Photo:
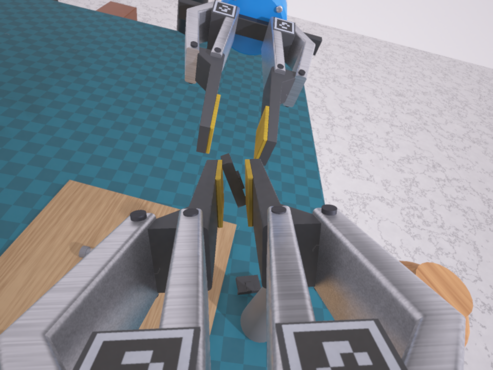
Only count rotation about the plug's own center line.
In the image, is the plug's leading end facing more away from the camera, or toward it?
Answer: Away

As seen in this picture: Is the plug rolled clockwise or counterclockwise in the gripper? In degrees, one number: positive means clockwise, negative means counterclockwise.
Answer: -18

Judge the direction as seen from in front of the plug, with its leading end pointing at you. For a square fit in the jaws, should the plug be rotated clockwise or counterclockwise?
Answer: Counterclockwise

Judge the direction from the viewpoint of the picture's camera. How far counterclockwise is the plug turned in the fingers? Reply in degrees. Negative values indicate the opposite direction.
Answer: +18

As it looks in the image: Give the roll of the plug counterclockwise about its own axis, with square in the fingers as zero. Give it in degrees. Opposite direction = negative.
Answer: +18
